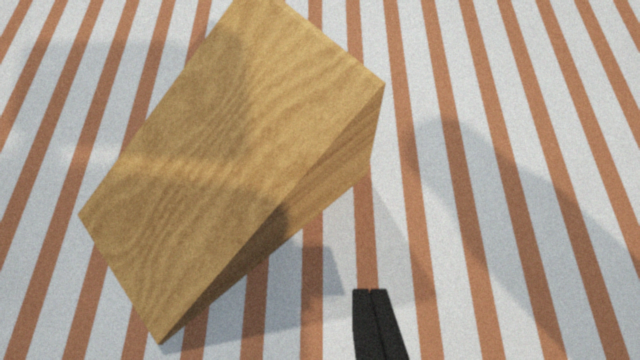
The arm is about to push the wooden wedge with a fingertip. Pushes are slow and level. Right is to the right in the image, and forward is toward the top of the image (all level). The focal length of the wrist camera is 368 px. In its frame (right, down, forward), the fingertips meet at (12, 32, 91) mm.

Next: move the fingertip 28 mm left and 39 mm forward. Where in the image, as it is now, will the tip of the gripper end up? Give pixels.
(266, 171)

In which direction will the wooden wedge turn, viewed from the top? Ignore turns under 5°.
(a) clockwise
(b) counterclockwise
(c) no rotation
c
